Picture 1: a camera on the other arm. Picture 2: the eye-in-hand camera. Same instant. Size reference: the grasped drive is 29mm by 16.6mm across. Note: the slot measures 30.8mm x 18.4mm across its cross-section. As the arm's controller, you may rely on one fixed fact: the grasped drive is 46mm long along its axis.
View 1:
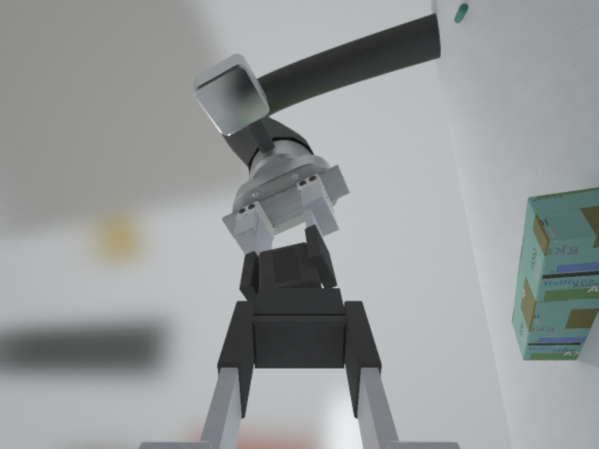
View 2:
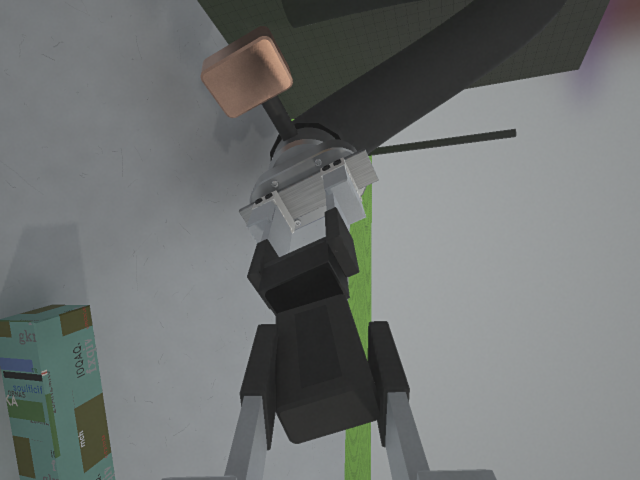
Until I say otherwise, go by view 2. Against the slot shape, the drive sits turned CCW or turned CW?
CW

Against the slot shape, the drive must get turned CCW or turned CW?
CCW

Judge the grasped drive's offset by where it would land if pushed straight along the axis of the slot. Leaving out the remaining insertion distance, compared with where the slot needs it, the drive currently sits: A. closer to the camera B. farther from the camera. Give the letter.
B

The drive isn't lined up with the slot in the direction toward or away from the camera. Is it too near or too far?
Too far

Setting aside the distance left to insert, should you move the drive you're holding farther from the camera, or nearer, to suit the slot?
Nearer

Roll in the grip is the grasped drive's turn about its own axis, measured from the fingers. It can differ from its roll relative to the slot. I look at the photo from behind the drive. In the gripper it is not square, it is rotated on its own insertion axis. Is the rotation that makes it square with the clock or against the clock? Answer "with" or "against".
with

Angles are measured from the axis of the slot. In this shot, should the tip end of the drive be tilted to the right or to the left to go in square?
It should be tilted to the right.

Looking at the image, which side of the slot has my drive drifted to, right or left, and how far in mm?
Right, 5 mm

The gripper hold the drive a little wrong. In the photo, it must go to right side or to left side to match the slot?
Left side

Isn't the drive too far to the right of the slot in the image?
Yes

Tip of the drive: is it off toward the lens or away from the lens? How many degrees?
Away from the lens, 3°

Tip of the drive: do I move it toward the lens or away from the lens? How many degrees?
Toward the lens, 3°
